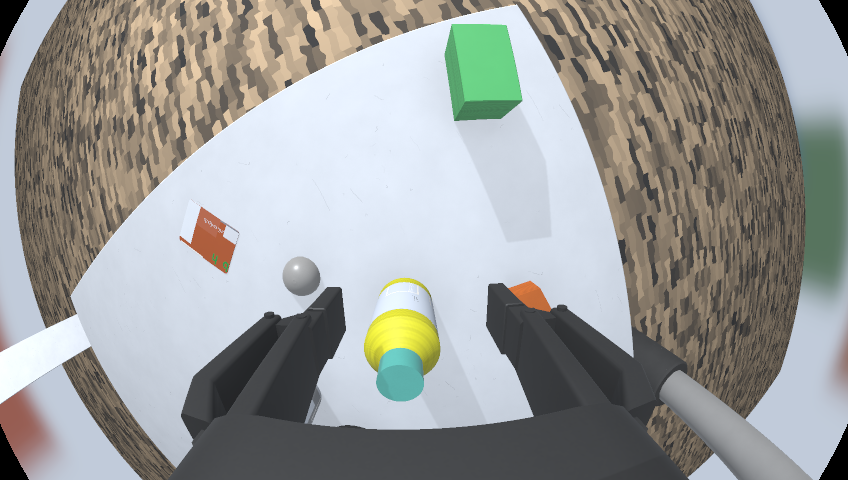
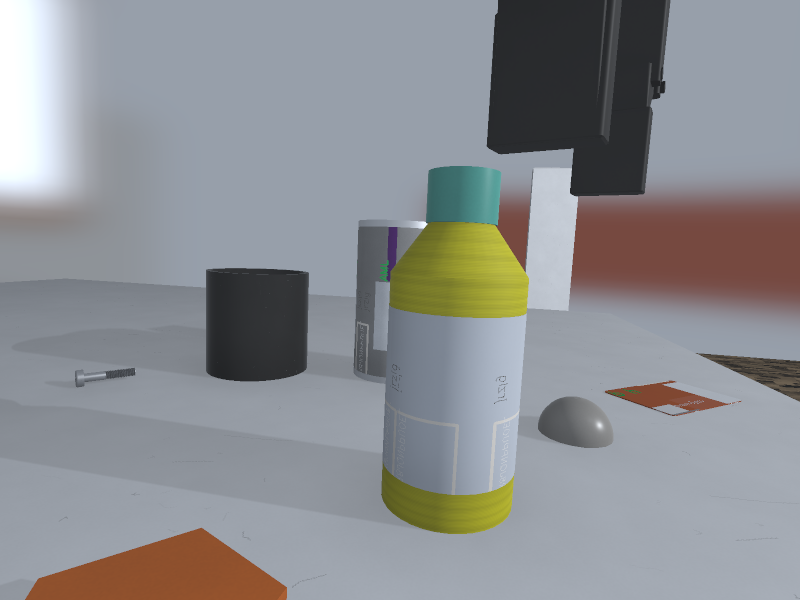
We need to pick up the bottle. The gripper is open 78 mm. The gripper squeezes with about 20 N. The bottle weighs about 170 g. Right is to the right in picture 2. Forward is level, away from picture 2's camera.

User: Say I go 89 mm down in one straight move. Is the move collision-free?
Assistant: Yes
